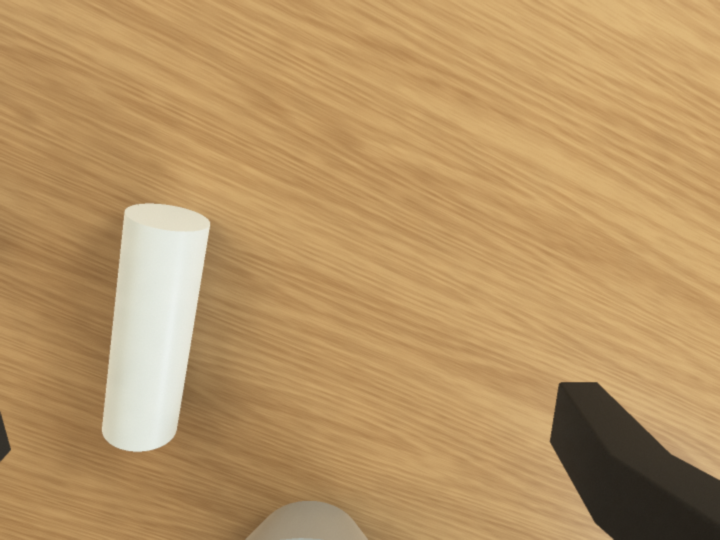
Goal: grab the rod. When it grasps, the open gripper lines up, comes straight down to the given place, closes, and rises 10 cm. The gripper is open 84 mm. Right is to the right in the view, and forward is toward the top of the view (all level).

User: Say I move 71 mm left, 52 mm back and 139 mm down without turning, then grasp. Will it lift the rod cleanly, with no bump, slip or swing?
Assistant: Yes

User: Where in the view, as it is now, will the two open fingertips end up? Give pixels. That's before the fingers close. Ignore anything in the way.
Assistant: (60, 325) and (257, 323)

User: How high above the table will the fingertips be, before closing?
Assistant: 8 mm
